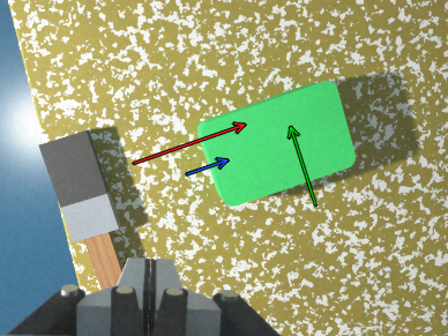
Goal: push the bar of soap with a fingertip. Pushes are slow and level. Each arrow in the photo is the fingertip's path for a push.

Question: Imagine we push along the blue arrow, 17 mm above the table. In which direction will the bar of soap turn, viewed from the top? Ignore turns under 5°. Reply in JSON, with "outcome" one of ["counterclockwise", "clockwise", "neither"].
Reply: {"outcome": "neither"}
